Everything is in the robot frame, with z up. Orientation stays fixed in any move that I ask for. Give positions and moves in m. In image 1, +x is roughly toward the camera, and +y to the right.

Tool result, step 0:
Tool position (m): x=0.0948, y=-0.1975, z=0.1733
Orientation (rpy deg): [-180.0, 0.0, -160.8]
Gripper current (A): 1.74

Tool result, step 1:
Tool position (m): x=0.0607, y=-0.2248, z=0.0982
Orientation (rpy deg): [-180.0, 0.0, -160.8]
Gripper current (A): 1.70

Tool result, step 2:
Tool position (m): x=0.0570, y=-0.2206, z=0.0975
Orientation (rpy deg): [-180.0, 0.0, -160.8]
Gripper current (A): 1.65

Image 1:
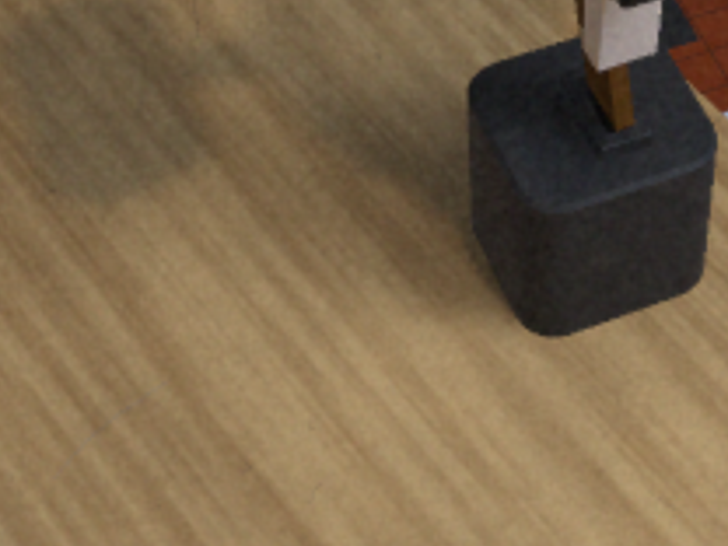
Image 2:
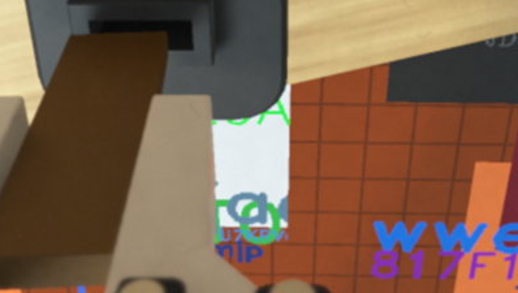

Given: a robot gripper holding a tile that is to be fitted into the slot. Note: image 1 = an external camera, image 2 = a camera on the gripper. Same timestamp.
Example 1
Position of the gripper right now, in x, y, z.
x=0.0570, y=-0.2206, z=0.0975
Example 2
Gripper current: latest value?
1.65 A
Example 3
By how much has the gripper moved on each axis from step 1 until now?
x=-0.0037, y=0.0042, z=-0.0007
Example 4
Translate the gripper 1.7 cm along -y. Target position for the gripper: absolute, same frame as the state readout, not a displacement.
x=0.0570, y=-0.2376, z=0.0975
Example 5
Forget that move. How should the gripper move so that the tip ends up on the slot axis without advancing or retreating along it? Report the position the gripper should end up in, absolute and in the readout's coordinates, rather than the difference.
x=0.0536, y=-0.2217, z=0.0975
